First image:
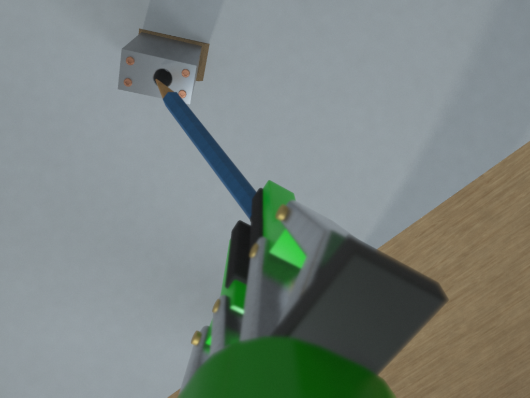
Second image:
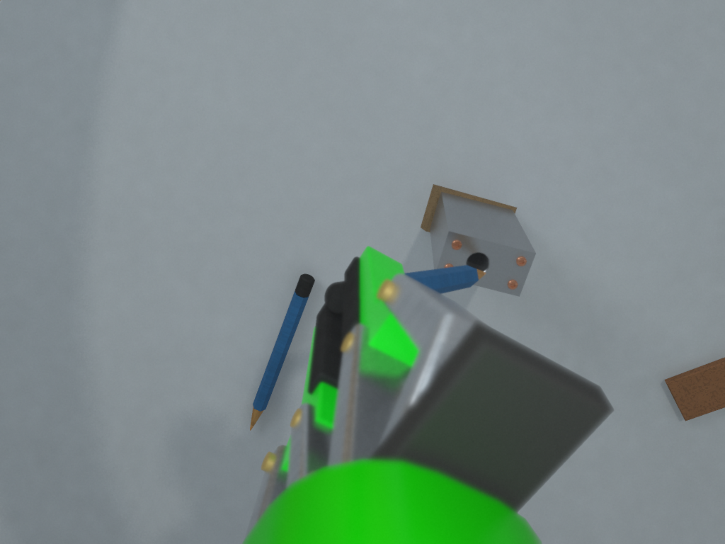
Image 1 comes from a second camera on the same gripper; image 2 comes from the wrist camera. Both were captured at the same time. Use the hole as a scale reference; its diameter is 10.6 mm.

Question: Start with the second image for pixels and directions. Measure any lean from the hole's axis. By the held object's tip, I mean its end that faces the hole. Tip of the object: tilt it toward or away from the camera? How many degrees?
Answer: Toward, 25.9°
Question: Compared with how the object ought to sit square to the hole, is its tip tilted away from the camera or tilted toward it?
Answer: Away from the camera
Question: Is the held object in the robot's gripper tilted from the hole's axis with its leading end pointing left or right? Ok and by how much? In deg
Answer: Right, 19.1 degrees
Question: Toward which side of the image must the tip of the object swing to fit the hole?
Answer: Left
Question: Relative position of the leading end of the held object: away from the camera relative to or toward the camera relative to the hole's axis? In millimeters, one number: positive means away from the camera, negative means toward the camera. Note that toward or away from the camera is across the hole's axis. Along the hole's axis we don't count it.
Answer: +2
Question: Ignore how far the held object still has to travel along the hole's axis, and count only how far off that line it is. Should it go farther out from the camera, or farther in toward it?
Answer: Farther in toward the camera, 2 mm.
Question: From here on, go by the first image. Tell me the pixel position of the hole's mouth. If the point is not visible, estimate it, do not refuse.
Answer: x=162, y=78
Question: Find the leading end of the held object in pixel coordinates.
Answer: x=156, y=79
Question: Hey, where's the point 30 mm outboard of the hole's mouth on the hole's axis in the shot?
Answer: x=155, y=91
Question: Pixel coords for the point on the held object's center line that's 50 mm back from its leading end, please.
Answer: x=192, y=126
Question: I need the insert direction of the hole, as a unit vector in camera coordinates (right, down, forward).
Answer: [-0.07, -0.46, 0.89]
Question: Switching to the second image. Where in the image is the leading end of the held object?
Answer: x=484, y=273
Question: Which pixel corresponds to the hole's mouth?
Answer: x=477, y=263
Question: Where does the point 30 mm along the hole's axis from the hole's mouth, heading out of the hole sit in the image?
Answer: x=485, y=289
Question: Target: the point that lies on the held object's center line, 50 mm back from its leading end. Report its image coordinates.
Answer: x=444, y=280
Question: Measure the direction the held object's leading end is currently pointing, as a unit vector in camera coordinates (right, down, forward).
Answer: [0.51, -0.05, 0.86]
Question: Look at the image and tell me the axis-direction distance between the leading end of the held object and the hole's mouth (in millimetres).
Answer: 9 mm
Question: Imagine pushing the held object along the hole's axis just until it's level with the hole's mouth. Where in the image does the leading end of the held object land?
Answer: x=482, y=265
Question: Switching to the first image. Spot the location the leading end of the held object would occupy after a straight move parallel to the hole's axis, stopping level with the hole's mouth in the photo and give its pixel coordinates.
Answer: x=158, y=76
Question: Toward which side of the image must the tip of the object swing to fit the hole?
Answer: Right
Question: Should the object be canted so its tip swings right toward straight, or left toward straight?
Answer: Right
